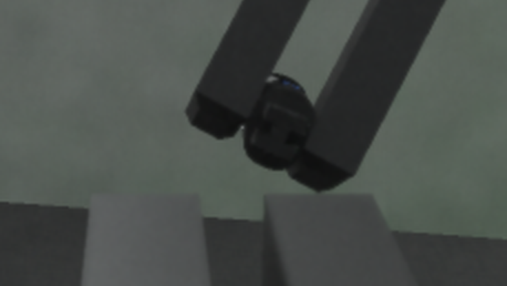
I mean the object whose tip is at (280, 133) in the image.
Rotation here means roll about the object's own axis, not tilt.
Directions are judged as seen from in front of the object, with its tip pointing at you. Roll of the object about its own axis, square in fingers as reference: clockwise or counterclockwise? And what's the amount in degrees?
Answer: counterclockwise, 5 degrees
